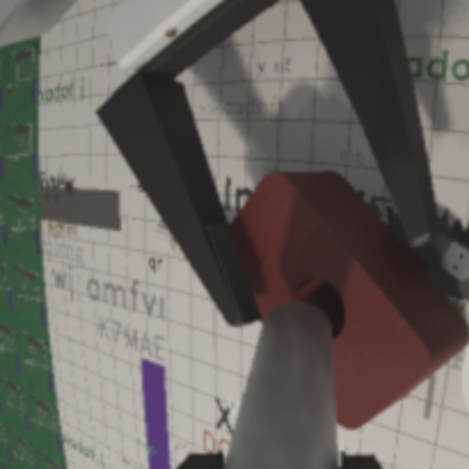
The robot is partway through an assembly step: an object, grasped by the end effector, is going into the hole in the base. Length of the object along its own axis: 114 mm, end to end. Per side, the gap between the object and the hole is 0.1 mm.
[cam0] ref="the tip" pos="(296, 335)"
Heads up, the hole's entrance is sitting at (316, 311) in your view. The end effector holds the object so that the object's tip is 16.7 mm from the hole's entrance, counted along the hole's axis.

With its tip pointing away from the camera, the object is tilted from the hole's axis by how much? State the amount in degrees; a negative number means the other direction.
31

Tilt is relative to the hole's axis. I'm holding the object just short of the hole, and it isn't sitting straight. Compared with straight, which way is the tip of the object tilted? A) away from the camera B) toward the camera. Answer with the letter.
A

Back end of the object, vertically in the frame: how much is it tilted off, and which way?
17°, down

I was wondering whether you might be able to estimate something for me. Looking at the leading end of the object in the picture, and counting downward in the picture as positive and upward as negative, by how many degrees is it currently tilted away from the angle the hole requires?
-17°

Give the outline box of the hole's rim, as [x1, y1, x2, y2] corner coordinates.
[289, 277, 345, 344]

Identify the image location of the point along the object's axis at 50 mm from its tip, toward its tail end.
(290, 392)

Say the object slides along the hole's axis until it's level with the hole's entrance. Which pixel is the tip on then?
(322, 325)
